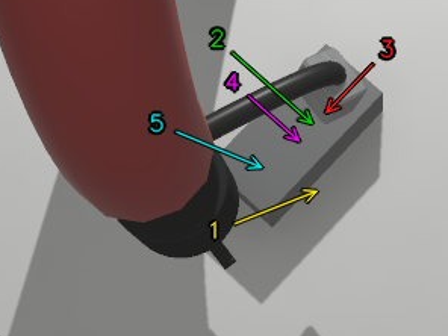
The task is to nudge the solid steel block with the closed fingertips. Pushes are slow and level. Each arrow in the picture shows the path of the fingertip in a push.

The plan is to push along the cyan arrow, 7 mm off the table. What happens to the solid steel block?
It slides, and turns counterclockwise by about 30° (seen from above).
